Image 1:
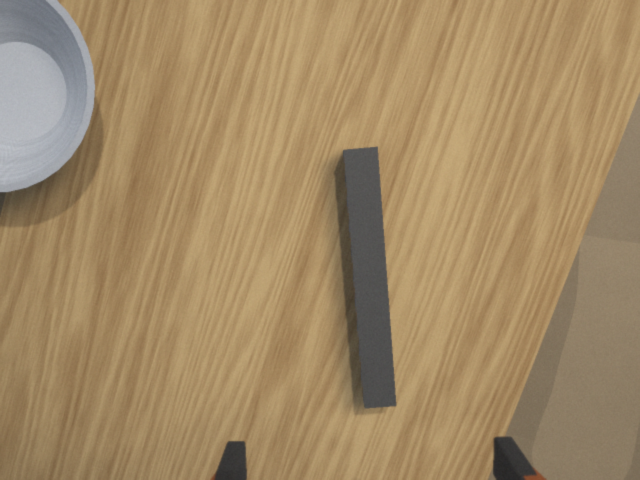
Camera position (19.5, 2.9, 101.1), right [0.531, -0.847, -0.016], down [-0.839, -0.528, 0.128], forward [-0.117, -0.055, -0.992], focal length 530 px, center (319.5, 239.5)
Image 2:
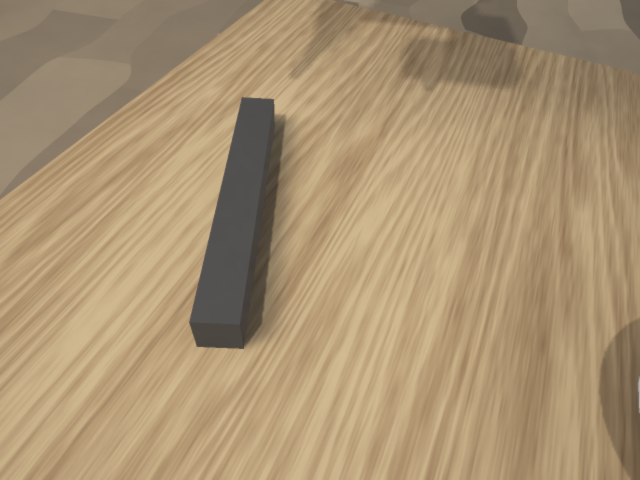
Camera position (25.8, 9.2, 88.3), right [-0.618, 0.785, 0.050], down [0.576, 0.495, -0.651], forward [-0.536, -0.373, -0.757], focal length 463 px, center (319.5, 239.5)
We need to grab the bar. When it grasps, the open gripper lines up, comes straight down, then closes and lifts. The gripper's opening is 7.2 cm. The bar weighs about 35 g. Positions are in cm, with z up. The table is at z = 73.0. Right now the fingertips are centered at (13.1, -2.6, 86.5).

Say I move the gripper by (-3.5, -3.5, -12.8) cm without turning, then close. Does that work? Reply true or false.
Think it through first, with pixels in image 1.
Open fingertips: (304, 416) and (436, 414)
Their height above the table: 0.7 cm
Way in: clear.
Between the pads: nothing. They close 0.4 cm to the side of it.
Answer: false

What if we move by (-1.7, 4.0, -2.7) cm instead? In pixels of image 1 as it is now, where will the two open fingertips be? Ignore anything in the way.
(133, 395) and (342, 392)

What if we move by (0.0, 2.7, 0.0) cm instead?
(168, 413) and (416, 409)

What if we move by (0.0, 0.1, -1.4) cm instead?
(249, 433) and (475, 430)

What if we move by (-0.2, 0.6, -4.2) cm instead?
(245, 395) and (440, 392)
